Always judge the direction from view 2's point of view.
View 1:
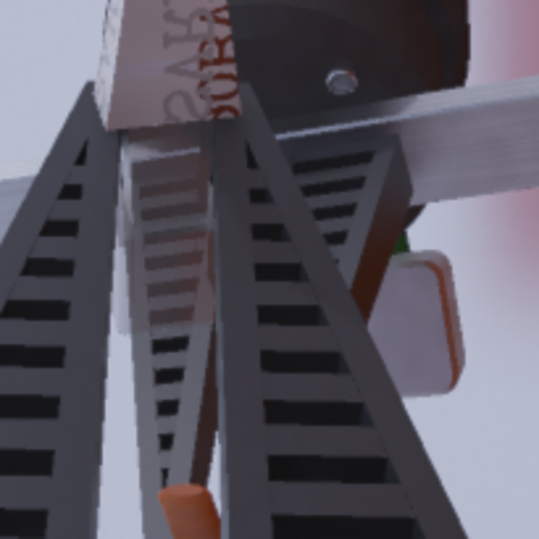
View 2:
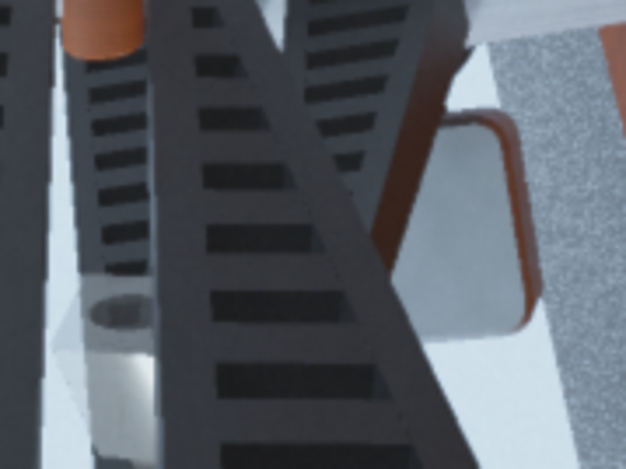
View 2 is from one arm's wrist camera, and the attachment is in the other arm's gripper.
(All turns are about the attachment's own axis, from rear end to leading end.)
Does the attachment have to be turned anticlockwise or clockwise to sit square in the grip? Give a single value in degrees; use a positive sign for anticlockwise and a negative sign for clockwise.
13
